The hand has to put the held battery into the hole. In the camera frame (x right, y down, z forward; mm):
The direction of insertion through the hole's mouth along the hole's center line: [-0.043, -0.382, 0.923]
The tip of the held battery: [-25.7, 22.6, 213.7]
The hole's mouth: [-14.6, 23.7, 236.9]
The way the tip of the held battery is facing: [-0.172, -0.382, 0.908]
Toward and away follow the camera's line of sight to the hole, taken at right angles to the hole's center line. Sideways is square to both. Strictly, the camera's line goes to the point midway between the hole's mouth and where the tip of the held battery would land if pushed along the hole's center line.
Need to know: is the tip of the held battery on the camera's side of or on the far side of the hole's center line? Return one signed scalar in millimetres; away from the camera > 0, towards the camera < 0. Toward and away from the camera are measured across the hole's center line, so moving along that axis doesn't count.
-8

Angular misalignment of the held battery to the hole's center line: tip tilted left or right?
left

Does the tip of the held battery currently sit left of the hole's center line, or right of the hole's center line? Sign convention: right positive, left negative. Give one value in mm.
-13
